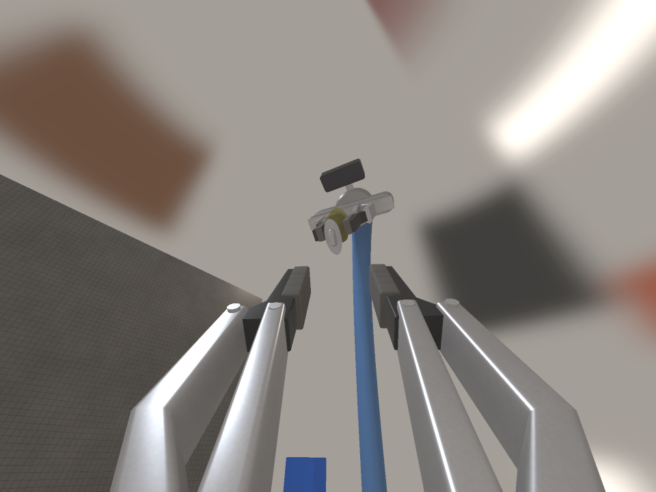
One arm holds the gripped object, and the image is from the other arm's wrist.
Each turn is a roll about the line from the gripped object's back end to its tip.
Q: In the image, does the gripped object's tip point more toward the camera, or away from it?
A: Toward
